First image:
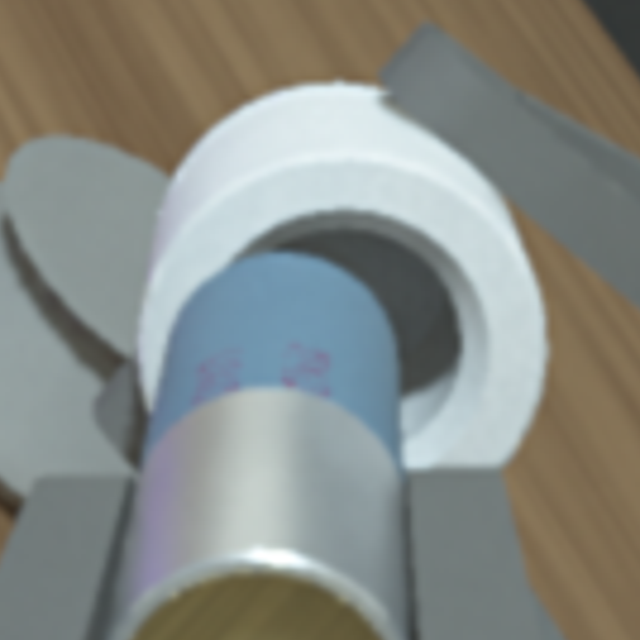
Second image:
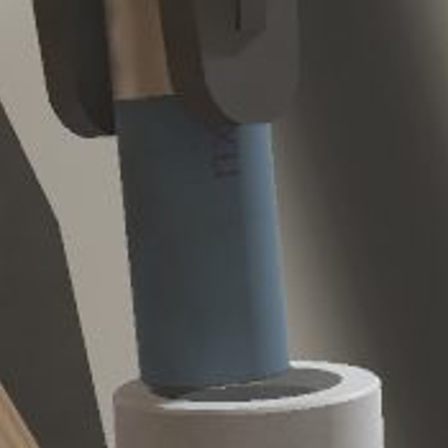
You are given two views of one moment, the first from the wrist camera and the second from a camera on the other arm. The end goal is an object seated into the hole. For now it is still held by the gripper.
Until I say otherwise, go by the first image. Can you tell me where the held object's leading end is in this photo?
[280, 364]

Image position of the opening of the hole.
[342, 352]

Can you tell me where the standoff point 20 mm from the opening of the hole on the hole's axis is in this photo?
[353, 453]

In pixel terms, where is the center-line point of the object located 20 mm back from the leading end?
[273, 476]

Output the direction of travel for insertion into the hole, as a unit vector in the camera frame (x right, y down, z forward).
[-0.01, -0.16, 0.99]

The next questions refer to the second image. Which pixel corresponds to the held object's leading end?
[215, 376]

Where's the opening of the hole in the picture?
[246, 383]

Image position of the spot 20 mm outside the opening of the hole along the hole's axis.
[235, 168]

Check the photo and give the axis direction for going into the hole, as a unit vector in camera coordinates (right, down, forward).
[0.05, 0.99, 0.11]

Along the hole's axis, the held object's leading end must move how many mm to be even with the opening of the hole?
0 mm

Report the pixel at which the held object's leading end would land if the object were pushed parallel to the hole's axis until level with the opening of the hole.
[215, 380]

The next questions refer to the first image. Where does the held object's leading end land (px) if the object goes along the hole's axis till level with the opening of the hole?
[280, 363]

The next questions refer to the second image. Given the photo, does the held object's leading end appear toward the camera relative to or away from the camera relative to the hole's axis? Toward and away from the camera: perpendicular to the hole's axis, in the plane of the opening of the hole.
away

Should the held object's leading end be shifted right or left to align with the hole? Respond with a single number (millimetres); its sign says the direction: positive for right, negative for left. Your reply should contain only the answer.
3

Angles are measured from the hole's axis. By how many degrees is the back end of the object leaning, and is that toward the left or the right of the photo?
2°, toward the left.

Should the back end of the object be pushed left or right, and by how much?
Right, 2°

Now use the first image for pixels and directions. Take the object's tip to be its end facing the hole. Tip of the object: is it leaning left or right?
Right.
